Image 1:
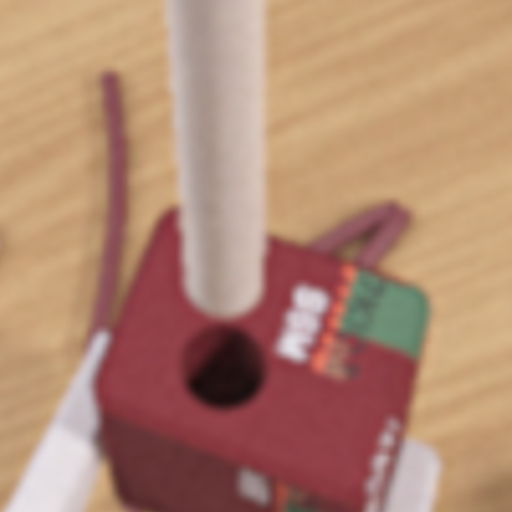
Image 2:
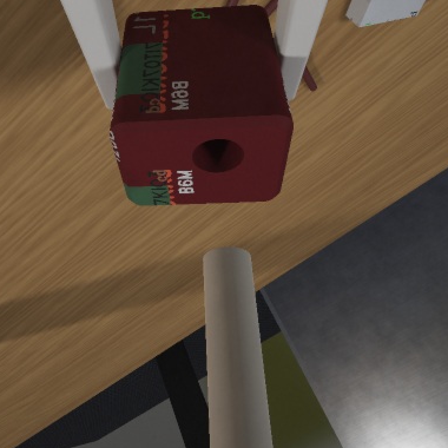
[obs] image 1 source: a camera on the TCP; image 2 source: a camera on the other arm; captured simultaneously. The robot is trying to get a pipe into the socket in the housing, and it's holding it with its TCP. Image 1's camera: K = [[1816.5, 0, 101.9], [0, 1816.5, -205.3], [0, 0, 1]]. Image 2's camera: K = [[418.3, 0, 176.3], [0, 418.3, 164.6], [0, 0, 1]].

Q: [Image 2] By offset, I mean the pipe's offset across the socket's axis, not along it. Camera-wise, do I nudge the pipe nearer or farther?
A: nearer
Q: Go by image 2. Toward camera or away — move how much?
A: 2.3 mm toward the camera.
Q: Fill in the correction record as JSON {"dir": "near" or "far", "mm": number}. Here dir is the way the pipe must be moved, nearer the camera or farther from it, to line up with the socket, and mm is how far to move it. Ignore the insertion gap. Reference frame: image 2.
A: {"dir": "near", "mm": 2.3}
